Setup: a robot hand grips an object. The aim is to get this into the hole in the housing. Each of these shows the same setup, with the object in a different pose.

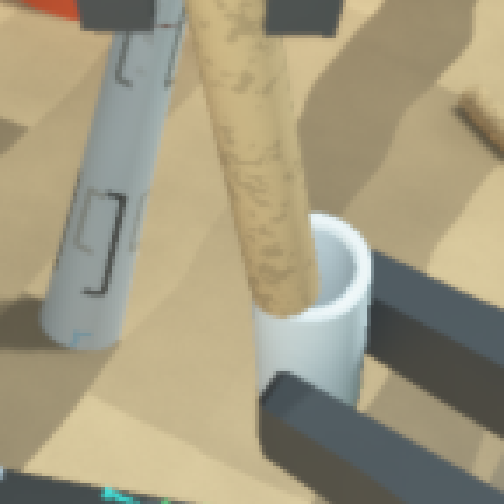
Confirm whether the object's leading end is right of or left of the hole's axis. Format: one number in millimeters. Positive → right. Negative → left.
-3

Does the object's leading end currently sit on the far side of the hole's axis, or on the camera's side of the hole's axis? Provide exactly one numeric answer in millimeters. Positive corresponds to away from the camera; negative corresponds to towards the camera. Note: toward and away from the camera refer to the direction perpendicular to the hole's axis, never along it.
-3
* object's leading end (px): (285, 287)
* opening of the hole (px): (310, 265)
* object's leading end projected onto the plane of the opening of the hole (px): (286, 291)

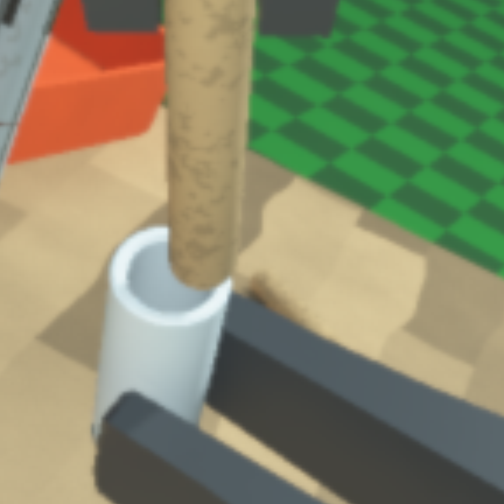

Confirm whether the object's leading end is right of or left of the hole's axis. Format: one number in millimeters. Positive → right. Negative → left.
3

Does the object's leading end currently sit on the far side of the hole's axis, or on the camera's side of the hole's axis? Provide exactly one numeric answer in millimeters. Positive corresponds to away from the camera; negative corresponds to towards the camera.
2
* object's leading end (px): (203, 258)
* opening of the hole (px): (171, 273)
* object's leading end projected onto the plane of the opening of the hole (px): (201, 266)

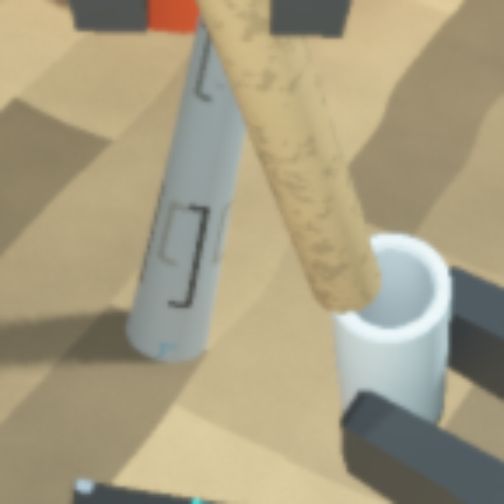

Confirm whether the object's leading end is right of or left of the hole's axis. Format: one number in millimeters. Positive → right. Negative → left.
-5

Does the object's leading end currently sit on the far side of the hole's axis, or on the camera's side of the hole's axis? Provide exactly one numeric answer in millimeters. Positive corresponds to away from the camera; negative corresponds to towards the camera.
-1
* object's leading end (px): (346, 283)
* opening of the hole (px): (389, 286)
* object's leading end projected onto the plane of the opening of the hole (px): (348, 300)

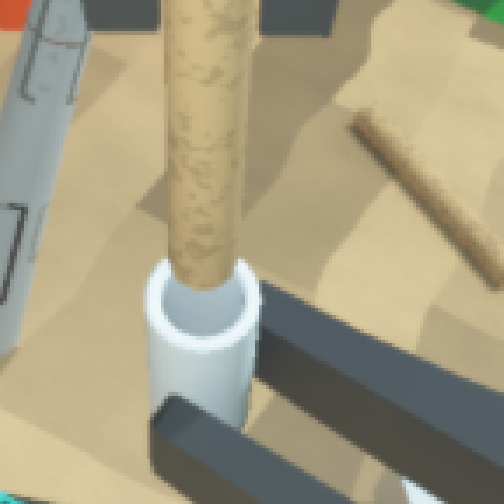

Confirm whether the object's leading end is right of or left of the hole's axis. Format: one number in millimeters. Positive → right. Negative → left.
0

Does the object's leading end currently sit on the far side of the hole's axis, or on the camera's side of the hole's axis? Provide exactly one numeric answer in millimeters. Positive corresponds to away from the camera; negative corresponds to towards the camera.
0
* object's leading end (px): (203, 258)
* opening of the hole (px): (202, 296)
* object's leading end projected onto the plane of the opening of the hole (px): (202, 296)

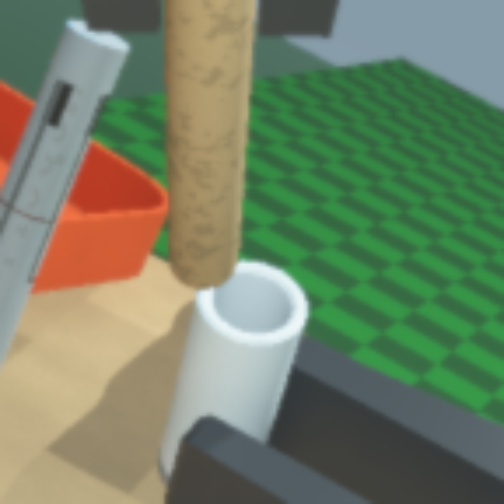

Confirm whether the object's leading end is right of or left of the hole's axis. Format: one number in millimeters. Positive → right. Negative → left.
-7

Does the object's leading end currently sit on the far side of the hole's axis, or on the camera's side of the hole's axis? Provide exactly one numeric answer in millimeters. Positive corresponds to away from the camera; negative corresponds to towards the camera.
-8
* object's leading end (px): (203, 258)
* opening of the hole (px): (252, 300)
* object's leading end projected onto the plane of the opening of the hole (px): (185, 336)

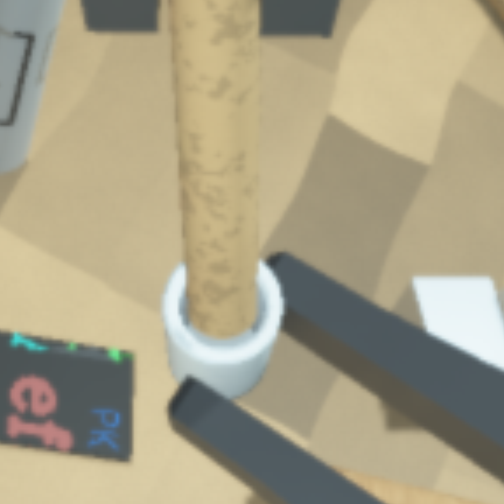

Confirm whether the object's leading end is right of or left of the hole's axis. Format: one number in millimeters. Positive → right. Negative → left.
0

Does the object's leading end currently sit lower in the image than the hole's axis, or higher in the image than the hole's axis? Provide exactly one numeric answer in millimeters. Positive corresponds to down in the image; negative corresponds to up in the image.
1
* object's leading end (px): (222, 308)
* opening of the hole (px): (222, 305)
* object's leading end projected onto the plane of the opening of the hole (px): (221, 317)

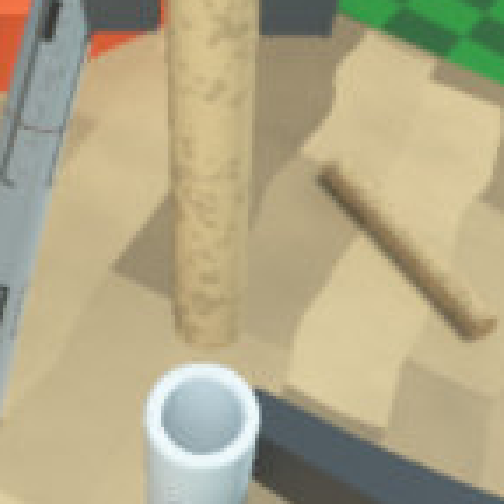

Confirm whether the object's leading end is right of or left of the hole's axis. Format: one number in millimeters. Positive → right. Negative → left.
0

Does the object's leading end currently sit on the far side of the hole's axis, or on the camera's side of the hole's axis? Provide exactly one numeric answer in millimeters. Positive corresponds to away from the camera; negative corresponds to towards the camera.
4
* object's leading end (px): (209, 321)
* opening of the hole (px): (201, 414)
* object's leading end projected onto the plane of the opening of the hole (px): (205, 385)

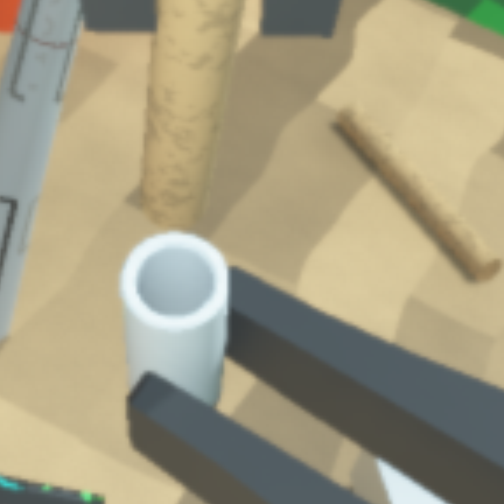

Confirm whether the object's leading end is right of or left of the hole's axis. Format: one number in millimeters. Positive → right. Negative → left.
0

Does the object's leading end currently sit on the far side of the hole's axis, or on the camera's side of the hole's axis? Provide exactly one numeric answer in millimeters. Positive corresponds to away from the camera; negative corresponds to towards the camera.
-1
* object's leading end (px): (173, 198)
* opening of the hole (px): (174, 279)
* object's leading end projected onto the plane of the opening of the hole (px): (174, 285)
